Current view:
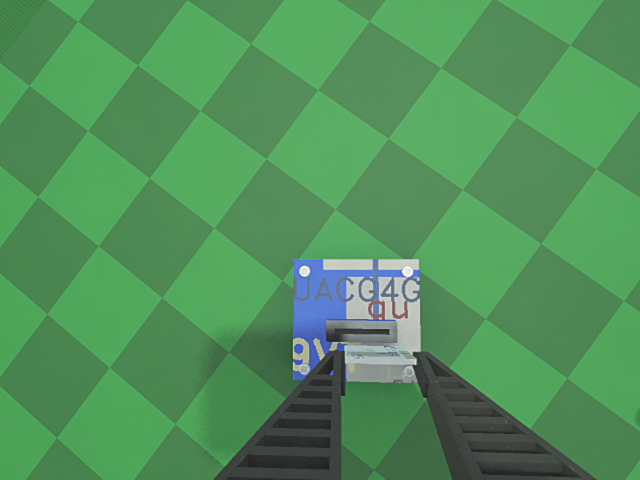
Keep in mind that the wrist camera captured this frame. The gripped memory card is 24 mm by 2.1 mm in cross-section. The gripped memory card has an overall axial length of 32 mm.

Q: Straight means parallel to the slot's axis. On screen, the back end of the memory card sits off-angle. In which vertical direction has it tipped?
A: Up

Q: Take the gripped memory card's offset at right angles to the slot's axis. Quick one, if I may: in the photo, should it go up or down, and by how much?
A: Up, 5.8 mm

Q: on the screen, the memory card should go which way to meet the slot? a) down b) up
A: b

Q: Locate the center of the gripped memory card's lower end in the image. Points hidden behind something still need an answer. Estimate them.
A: (372, 348)

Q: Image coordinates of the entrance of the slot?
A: (361, 331)

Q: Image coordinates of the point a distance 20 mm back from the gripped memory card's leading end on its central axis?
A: (377, 355)

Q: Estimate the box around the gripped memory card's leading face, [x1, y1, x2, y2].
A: [344, 345, 401, 351]

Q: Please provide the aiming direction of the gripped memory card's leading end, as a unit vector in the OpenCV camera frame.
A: [0.05, 0.15, 0.99]

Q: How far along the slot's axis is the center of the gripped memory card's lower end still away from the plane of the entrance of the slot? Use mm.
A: Unclear when looking along the axis: about 0 to 17 mm. A look from the side would help.

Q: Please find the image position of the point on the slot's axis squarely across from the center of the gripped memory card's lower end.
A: (361, 334)

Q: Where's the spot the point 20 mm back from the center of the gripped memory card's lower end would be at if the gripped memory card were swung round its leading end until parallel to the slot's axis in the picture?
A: (375, 359)

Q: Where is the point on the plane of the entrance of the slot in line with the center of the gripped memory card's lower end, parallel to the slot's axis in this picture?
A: (371, 345)
